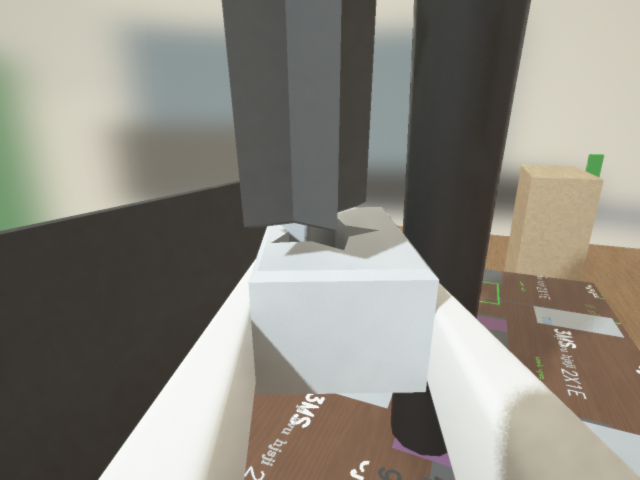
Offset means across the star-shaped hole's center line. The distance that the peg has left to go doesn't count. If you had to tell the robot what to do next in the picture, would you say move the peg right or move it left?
I'd say move it right.

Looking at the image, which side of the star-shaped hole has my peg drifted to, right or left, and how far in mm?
Left, 6.8 mm

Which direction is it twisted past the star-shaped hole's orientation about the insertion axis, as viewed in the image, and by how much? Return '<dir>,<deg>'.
counterclockwise,11

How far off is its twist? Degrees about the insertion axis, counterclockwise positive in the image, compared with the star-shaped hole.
+11

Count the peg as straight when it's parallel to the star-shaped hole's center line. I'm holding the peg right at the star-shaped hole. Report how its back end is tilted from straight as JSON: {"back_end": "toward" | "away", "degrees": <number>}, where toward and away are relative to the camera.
{"back_end": "toward", "degrees": 5}

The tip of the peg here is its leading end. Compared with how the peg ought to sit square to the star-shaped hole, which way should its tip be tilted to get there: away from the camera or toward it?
Toward it

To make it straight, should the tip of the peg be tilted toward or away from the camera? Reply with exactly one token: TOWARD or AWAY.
TOWARD

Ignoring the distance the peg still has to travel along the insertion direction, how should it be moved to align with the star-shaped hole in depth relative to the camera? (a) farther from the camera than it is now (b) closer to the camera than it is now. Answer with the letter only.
a

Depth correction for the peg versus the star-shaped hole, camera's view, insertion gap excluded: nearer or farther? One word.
farther
